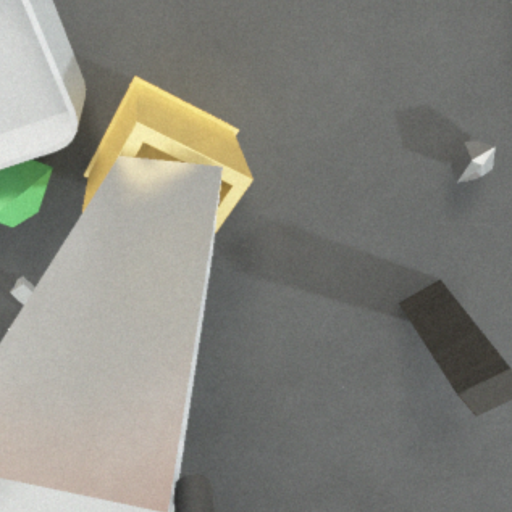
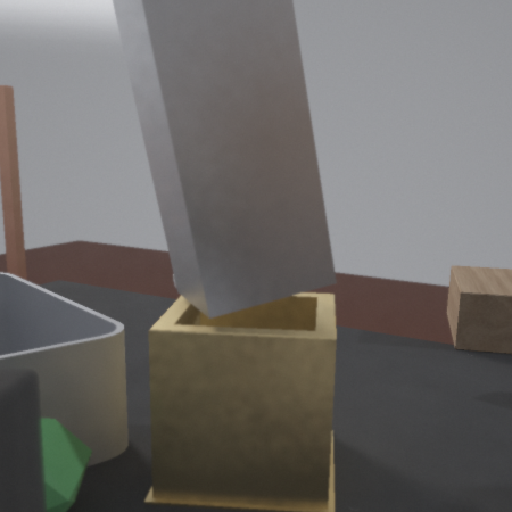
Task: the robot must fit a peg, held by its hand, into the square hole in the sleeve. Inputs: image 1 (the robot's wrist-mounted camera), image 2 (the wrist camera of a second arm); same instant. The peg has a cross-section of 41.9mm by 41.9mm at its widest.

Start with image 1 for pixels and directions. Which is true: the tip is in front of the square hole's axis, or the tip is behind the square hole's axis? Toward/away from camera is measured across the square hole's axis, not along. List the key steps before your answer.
Image 1: tip at (166, 208), square hole at (163, 204)
Image 2: tip at (252, 288), square hole at (252, 309)
Let g be the gap along the axis, d the offset away from image 1's camera, and s the offset to the right in image 1
s ≈ 1.1 mm
In image 1 it looks 1.5 mm out along the axis: 0.48 g + 0.88 d = 1.5
In image 2 it looks 7.1 mm out along the axis: 0.97 g - 0.23 d + 0.12 s = 7.1
Solving: g = 6.7 mm, d = -2.0 mm
=> in front
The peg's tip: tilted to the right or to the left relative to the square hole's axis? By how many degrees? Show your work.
Tip at (166, 208)
50 mm back along its center line: (145, 270)
If it were straight, that would be at (173, 278)
The difference has a component of 27.2 px to the left
At about 2.94 px/mm, that's 27.2 / 2.94 = 9.3 mm
Its rear end leans asin(9.3 / 50) = 11° that way, so its tip points to the right
=> 11° right
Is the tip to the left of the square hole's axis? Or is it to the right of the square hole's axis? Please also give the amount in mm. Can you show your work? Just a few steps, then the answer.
Tip at (166, 208), square hole at (163, 204)
Gap along the axis ≈ 6.8 mm
Pushed straight in, it lands at (166, 200)
Its miss has a component of 2.5 px to the right
Scale that way ≈ 2.33 px/mm
Offset = 2.5 / 2.33 = 1.1 mm
=> 1.1 mm right
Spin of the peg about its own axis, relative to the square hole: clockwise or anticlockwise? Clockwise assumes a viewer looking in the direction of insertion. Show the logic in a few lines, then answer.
Across its tip, its midline runs from (118, 202) to (217, 214)
Matched to the square hole, that would run from (123, 183) to (209, 232)
So it's rolled about 26° anticlockwise
=> anticlockwise
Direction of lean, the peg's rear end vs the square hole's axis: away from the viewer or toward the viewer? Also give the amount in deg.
4° toward
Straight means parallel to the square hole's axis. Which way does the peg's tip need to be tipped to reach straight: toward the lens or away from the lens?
Toward the lens, by 4°.
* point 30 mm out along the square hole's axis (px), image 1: (167, 241)
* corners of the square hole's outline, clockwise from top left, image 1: (143, 141), (233, 185), (182, 260), (97, 222)
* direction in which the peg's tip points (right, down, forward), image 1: [0.21, -0.48, 0.85]
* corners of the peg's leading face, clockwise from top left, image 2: (177, 292), (286, 264), (336, 283), (209, 318)
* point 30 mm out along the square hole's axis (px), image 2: (253, 219)
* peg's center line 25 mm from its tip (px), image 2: (238, 214)
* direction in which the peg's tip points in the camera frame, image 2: [0.17, 0.95, 0.27]
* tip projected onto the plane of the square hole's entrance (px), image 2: (252, 307)
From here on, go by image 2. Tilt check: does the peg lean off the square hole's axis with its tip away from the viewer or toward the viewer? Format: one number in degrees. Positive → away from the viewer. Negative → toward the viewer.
1
